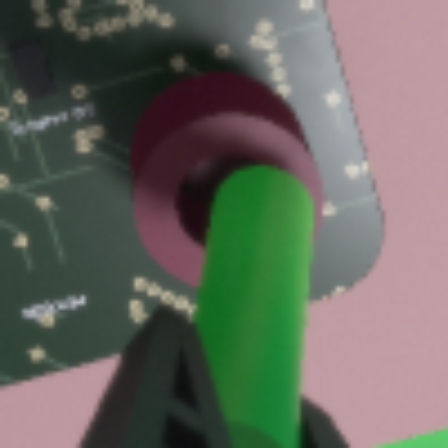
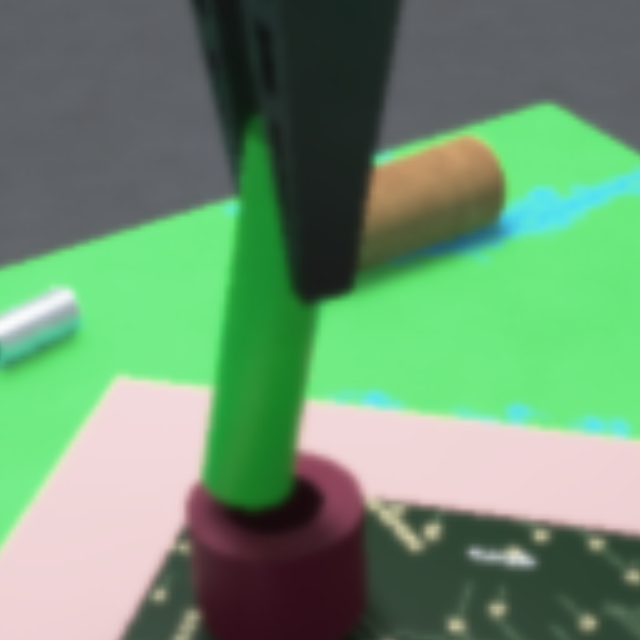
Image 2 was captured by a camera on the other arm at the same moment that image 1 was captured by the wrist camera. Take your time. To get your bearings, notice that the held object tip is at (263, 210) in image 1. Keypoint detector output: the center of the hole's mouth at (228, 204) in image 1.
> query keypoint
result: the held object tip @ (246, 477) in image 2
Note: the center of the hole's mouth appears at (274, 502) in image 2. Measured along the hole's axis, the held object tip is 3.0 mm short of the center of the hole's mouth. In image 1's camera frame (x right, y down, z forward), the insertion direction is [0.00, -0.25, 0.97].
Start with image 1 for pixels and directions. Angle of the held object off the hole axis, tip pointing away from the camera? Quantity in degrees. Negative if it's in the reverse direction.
-4

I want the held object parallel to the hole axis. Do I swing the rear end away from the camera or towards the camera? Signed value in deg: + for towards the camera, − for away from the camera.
+4

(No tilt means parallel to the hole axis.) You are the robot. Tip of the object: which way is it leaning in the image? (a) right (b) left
a

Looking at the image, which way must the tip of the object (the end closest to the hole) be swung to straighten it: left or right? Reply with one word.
left

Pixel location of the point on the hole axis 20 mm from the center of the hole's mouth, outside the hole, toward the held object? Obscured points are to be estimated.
(244, 273)

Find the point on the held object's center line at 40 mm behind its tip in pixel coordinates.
(238, 404)

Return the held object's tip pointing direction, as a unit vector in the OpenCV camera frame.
[0.16, -0.35, 0.92]

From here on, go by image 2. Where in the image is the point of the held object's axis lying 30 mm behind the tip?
(276, 287)

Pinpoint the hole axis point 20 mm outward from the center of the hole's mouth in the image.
(263, 379)

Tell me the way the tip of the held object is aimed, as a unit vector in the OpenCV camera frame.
[-0.14, 0.80, 0.58]

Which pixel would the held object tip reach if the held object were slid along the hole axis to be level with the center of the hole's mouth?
(247, 495)

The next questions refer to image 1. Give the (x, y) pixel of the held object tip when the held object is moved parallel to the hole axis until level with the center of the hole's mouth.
(260, 201)

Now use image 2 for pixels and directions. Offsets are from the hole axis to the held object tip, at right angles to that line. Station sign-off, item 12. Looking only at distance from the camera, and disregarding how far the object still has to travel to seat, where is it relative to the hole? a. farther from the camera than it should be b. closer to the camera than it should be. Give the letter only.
a

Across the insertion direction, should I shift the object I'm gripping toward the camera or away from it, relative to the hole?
I should shift it toward the camera.
